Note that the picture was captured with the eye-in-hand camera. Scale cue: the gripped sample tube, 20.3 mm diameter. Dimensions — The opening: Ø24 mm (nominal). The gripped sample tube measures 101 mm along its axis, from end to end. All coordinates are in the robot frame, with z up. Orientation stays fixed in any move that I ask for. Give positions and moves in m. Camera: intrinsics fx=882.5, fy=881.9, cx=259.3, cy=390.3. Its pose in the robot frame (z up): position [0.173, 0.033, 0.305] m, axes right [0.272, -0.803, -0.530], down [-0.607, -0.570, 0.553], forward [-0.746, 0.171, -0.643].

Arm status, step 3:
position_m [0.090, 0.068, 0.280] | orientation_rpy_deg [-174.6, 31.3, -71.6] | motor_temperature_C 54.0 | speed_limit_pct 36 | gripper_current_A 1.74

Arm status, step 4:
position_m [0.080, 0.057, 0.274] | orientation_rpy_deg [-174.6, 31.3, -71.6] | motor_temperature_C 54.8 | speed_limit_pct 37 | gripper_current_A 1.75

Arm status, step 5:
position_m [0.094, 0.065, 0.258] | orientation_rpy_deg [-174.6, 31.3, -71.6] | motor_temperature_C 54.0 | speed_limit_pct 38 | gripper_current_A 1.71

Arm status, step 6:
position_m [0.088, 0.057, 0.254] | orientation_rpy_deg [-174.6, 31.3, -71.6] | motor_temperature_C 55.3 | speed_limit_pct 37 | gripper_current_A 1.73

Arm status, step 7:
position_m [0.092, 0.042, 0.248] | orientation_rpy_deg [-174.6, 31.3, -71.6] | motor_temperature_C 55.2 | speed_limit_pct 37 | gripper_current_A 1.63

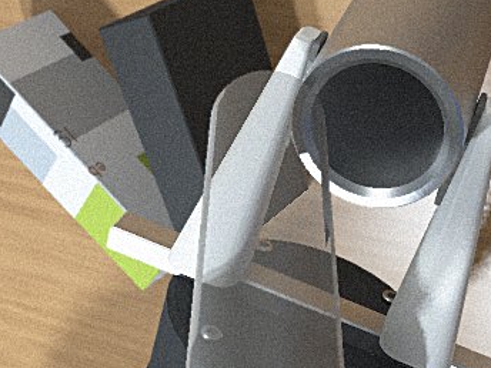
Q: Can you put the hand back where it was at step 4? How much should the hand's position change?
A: [-0.012, 0.015, 0.026]
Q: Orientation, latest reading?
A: [-174.6, 31.3, -71.6]
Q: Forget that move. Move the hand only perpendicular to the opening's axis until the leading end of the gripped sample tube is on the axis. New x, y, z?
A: [0.097, 0.025, 0.243]
